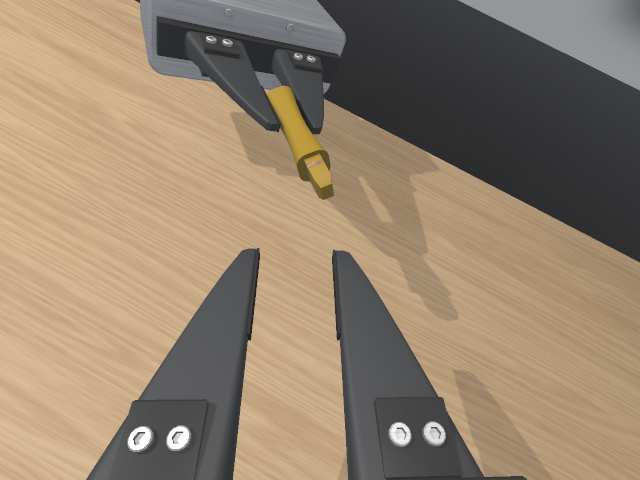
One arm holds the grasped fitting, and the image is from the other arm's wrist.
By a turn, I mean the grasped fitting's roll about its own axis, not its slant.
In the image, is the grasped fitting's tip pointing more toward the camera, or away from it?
toward
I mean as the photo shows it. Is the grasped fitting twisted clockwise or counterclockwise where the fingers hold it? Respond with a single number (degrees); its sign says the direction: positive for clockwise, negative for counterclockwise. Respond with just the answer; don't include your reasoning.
-29
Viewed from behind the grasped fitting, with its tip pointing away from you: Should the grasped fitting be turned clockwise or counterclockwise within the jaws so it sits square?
counterclockwise
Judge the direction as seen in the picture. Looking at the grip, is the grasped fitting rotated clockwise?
no
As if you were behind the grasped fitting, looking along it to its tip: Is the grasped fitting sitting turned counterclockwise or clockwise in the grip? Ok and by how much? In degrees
clockwise, 29°
